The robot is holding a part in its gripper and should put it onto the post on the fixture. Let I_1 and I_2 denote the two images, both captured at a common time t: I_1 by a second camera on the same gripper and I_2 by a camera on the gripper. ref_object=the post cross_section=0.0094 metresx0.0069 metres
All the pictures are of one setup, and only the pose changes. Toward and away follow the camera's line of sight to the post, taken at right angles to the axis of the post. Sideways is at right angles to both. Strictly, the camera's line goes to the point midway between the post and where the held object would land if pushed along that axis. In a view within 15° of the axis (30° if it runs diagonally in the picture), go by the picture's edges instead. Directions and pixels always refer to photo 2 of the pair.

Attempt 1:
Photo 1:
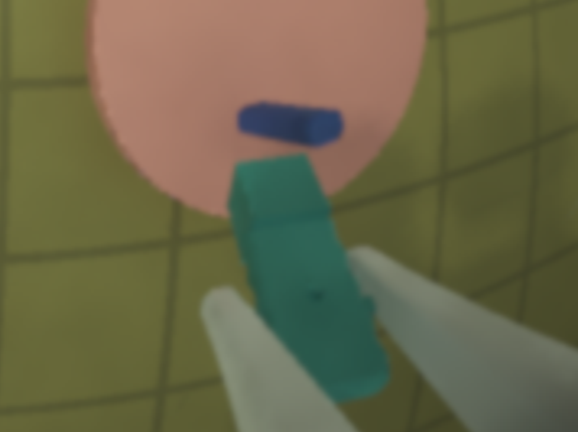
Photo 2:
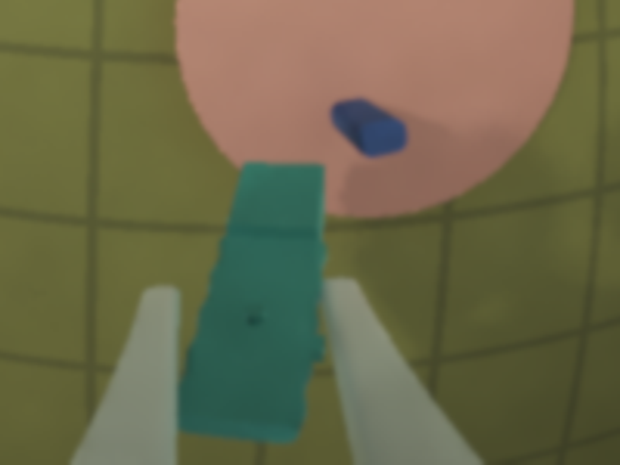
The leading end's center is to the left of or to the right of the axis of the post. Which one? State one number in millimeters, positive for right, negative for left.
-19.1

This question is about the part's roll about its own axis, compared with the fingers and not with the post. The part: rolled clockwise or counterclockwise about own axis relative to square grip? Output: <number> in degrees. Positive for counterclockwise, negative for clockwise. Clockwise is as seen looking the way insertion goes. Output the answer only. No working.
3

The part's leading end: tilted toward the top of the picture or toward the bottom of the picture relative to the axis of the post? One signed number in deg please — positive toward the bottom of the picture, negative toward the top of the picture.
-29

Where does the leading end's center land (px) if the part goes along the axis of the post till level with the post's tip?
(280, 173)

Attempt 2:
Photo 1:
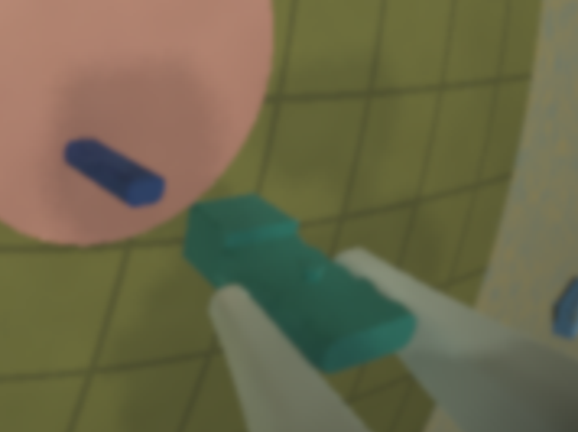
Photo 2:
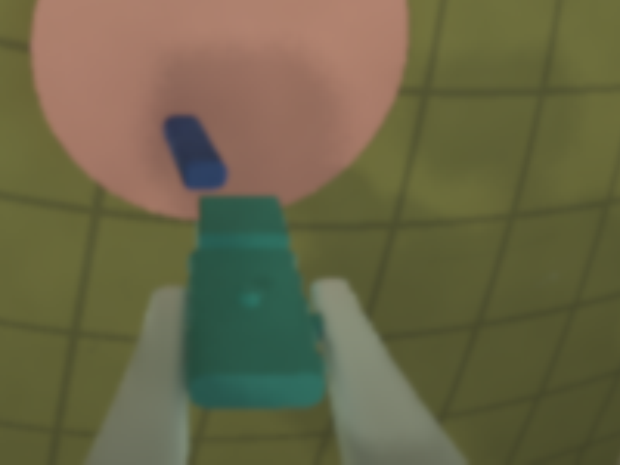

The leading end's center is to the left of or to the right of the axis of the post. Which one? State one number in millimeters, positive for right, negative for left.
1.4

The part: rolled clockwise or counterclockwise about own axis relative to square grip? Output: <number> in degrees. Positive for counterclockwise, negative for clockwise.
-4

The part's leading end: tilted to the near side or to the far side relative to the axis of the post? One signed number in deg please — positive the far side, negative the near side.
5

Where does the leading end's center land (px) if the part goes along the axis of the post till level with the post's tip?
(211, 173)

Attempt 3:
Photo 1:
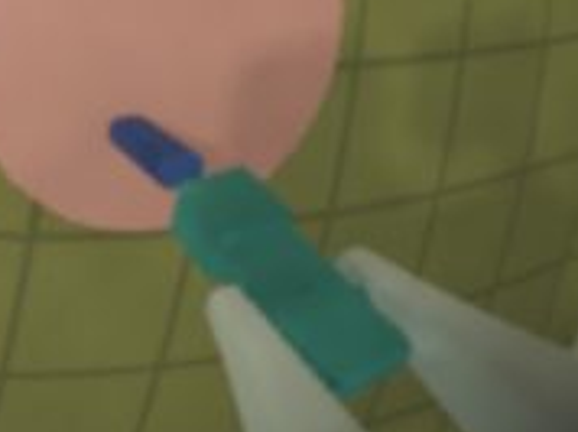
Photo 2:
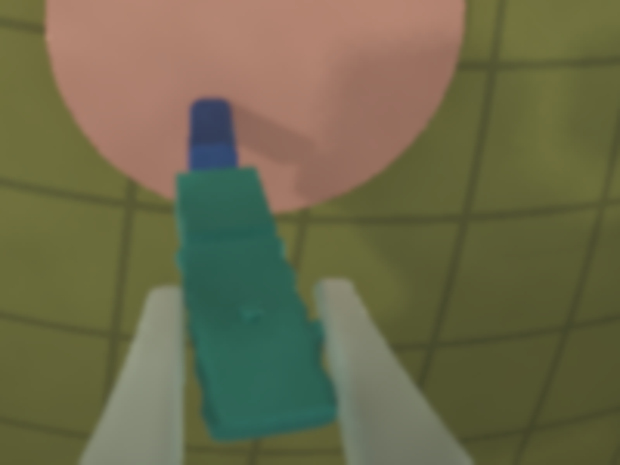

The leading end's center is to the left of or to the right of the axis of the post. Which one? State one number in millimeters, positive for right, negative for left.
0.2

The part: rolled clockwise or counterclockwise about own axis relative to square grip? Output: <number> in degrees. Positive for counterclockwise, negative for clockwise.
-1

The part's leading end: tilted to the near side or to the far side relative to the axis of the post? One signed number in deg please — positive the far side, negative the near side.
-17

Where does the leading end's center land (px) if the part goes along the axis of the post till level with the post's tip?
(214, 170)

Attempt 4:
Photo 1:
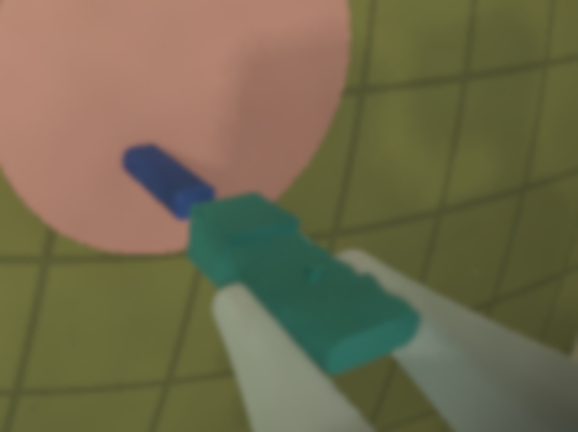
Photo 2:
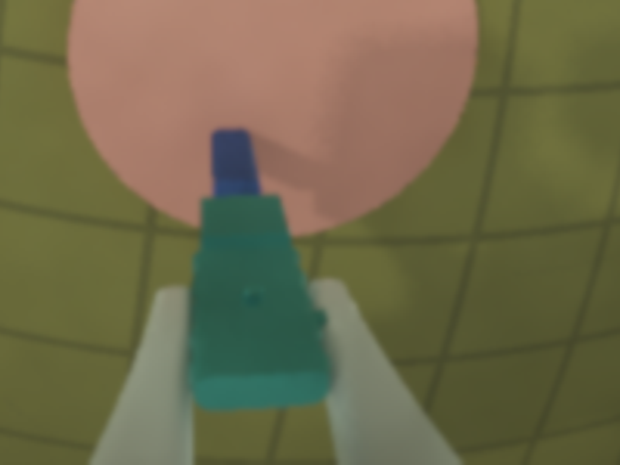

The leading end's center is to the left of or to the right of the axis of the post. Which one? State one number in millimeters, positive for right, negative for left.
0.0

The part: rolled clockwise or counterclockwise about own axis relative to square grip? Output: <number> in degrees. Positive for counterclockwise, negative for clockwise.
0

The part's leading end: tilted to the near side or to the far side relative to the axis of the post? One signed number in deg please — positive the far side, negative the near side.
0

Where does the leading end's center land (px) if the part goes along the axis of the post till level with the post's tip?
(237, 196)
